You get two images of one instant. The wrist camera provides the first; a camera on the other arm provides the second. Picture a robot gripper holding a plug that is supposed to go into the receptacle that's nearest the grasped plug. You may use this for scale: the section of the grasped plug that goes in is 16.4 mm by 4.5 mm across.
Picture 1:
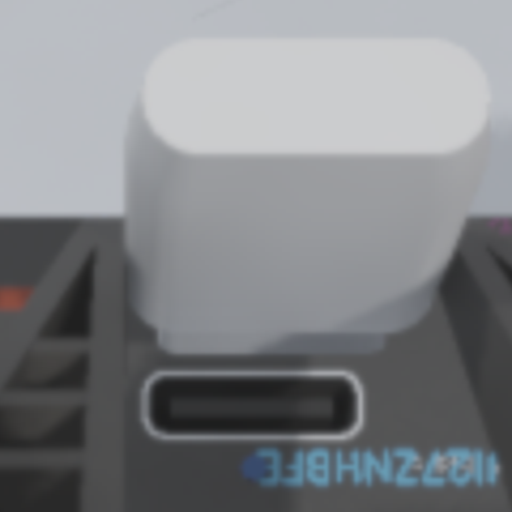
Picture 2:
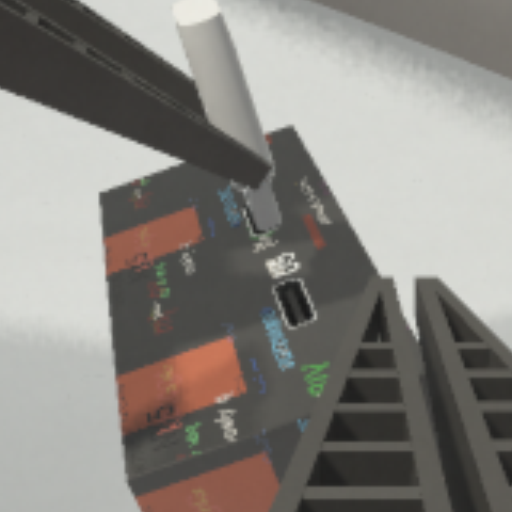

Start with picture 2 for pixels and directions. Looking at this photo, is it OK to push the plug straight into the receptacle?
Yes. It's lined up and straight, so slide it straight in.
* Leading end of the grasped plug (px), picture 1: [271, 324]
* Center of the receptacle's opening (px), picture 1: [252, 404]
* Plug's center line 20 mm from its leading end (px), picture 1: [291, 220]
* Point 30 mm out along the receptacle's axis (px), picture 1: [277, 273]
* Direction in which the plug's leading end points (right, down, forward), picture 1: [0.00, 0.34, 0.94]
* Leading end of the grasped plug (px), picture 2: [263, 210]
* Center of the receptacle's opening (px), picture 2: [294, 302]
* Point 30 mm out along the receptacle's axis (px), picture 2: [245, 157]
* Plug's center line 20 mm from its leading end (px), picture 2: [229, 108]
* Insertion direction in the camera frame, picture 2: [0.27, 0.82, 0.51]
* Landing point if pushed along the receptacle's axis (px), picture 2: [294, 302]
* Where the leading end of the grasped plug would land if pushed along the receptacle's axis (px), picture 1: [255, 404]

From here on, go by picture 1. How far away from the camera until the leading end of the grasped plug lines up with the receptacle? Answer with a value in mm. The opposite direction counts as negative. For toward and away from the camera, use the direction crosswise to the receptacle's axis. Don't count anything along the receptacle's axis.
0
